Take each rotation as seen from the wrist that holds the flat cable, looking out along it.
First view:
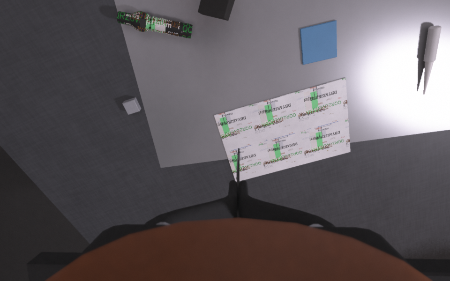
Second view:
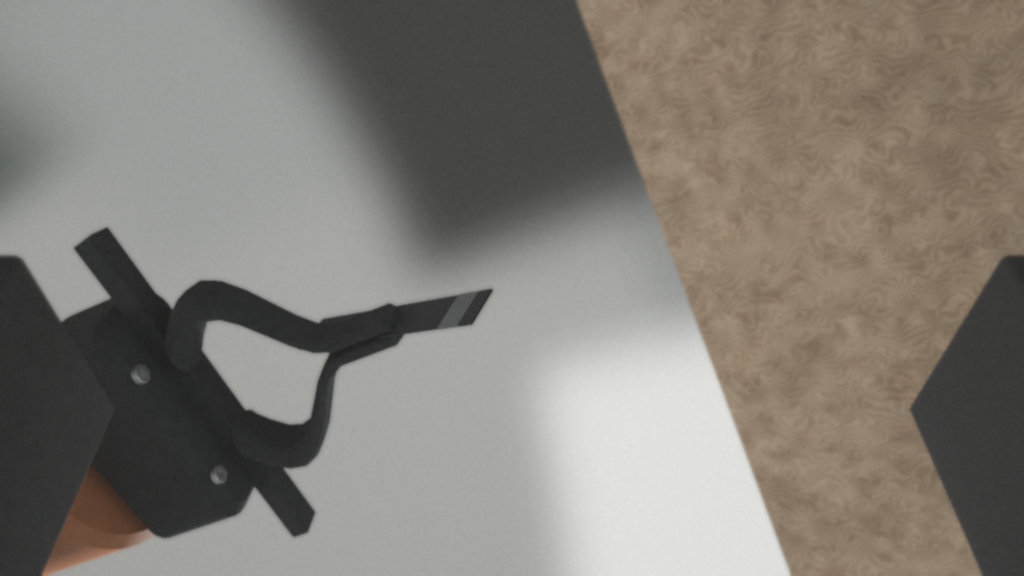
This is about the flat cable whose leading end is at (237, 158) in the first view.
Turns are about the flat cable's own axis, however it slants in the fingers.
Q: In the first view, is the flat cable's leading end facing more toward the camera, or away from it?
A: away

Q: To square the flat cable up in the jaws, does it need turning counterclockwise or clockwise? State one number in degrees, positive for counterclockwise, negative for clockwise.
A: 4
